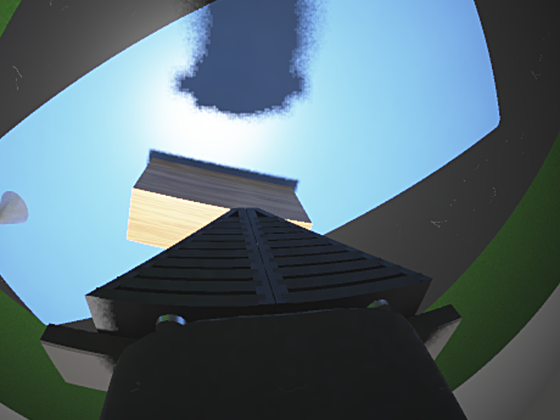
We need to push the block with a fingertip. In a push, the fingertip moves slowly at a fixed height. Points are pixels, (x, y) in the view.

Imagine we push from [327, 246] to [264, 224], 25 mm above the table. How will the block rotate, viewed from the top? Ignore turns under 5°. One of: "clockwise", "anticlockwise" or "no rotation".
no rotation
